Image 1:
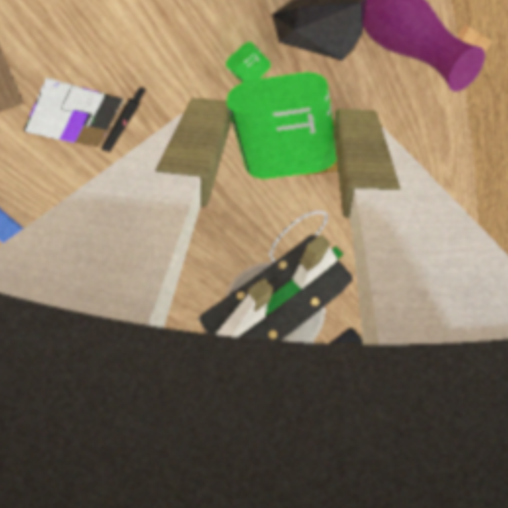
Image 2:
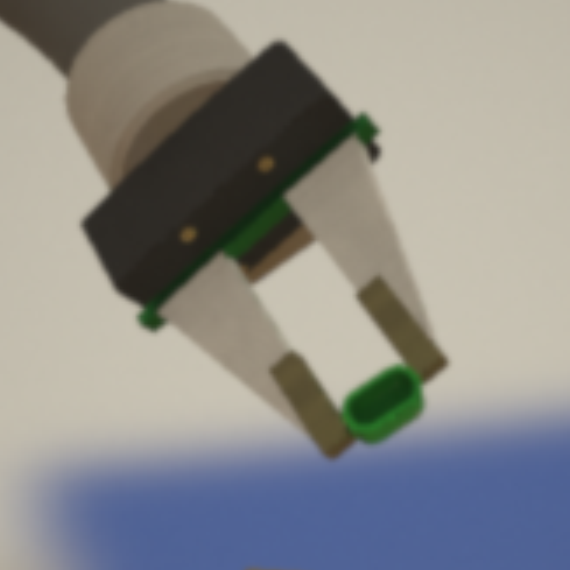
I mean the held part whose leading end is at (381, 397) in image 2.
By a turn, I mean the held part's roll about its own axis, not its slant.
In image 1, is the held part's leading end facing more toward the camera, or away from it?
Away
